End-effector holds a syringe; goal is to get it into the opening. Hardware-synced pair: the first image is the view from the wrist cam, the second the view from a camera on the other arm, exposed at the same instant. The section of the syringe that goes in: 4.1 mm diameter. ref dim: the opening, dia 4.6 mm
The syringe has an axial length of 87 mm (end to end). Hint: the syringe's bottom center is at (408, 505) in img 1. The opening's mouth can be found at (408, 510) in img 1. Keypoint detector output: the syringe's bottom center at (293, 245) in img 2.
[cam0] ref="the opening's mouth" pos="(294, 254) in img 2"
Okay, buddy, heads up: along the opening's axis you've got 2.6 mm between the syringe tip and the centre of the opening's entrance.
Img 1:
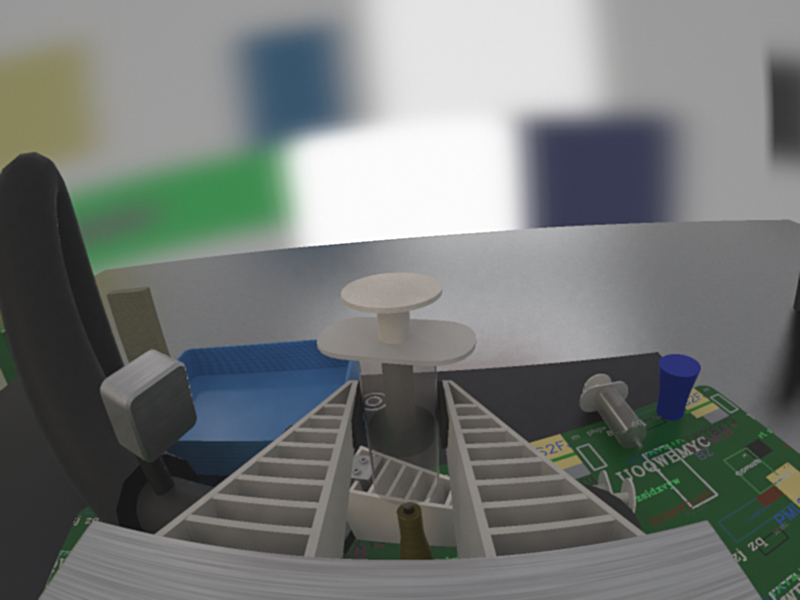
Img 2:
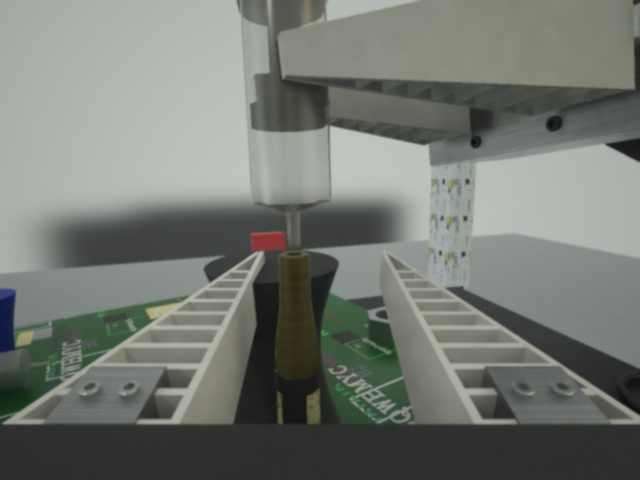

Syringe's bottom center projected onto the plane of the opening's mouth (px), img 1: (409, 510)
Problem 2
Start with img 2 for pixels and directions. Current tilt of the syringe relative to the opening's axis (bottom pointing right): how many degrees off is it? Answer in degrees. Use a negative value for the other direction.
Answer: 1
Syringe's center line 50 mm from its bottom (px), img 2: (286, 70)
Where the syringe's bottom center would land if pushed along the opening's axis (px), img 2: (294, 254)
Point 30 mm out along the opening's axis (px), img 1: (400, 452)
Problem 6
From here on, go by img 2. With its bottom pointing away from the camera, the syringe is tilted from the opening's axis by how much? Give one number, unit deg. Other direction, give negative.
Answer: -2
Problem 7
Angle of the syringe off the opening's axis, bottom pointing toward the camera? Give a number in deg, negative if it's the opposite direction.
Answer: 2
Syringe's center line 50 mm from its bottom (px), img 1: (399, 398)
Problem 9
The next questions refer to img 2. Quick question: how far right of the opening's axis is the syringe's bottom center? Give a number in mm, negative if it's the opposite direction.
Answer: -0.1
